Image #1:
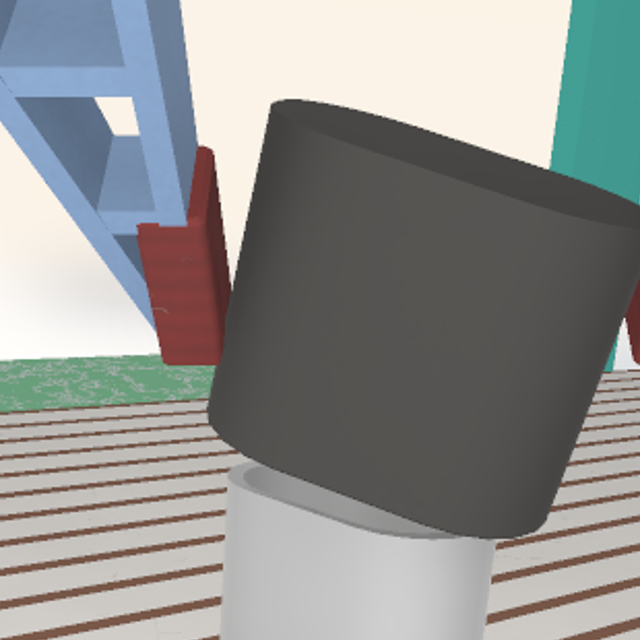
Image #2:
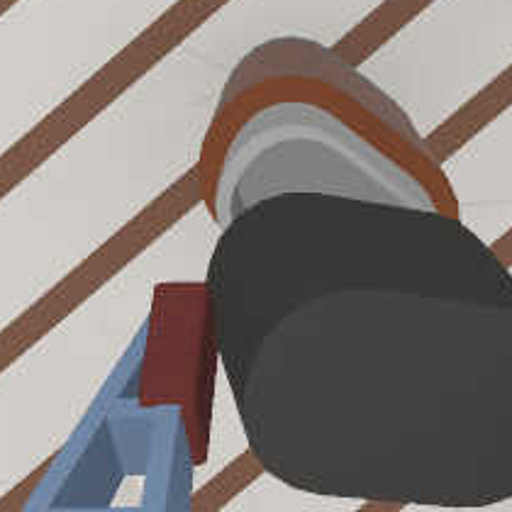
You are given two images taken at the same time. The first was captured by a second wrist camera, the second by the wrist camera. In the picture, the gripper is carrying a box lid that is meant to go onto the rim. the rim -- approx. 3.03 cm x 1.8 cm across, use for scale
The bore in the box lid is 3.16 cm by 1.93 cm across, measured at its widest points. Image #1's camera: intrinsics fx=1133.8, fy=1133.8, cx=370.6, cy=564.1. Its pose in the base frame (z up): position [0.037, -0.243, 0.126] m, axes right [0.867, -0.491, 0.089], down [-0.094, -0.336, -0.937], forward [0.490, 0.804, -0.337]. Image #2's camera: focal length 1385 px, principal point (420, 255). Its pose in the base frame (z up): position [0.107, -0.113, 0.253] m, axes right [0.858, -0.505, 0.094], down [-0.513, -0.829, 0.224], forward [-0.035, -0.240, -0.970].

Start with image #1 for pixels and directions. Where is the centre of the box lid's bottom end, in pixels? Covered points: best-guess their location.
(378, 458)
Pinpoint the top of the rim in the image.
(359, 493)
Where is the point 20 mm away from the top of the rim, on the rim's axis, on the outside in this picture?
(377, 296)
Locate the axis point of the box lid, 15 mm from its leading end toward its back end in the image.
(422, 311)
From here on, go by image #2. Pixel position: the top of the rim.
(337, 235)
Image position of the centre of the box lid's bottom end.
(352, 290)
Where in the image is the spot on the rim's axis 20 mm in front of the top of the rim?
(343, 275)
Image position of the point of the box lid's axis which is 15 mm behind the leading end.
(384, 345)
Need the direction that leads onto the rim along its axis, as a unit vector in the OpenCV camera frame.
[-0.09, -0.22, 0.97]
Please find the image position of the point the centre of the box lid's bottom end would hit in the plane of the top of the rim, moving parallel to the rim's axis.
(350, 279)
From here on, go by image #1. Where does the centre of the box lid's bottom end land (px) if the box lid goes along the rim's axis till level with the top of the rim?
(373, 510)
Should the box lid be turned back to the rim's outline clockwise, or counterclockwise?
clockwise
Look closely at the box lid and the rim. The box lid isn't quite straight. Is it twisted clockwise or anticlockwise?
anticlockwise
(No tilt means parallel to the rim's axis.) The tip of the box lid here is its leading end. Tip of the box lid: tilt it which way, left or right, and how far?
10° to the right
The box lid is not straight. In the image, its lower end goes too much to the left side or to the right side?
left
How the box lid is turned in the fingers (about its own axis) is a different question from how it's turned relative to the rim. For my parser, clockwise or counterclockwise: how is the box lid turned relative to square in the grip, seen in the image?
clockwise
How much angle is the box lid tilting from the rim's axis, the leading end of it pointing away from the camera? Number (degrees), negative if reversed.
9
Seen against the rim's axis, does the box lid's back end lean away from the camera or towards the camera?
Towards
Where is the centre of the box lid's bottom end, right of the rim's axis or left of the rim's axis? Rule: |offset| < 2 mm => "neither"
neither
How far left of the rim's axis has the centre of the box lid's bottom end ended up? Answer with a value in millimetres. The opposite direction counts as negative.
-1.6
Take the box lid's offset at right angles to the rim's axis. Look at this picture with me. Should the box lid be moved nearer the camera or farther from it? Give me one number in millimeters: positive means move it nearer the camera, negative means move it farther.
-5.5 mm
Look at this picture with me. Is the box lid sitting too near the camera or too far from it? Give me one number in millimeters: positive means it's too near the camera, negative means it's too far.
+5.5 mm
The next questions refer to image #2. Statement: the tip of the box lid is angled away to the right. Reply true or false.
false
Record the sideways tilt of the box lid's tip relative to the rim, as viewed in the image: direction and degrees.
Left, 10°
